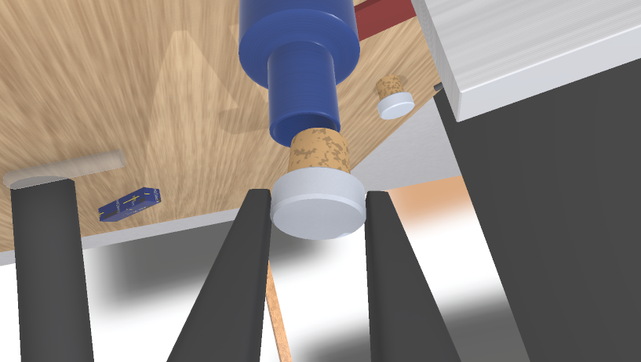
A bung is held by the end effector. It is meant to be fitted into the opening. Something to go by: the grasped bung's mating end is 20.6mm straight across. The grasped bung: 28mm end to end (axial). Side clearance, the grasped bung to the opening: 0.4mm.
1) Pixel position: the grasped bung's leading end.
(319, 146)
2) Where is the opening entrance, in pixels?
(305, 132)
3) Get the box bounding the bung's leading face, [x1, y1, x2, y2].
[291, 127, 347, 163]
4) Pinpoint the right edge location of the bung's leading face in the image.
(347, 146)
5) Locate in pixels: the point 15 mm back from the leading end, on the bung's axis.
(318, 183)
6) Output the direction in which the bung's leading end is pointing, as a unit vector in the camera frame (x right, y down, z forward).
[0.01, -0.85, 0.53]
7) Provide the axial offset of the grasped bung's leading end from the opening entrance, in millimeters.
4.6
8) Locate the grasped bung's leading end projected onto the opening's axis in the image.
(306, 143)
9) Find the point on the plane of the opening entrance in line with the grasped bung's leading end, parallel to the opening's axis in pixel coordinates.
(318, 134)
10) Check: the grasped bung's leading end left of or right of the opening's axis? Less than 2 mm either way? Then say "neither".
right
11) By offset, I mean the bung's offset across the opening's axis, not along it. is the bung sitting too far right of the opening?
yes
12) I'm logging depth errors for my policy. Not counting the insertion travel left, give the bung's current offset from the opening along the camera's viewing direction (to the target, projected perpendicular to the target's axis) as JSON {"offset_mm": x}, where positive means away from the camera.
{"offset_mm": 2.4}
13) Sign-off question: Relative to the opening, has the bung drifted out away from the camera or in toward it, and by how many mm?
Out away from the camera, 2.4 mm
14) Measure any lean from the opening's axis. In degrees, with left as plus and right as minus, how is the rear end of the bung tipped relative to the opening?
+4.8°
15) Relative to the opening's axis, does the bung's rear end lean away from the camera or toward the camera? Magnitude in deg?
9.3° toward
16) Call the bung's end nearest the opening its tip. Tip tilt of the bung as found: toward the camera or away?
As found, the tip is tilted 9.3° away from the camera.
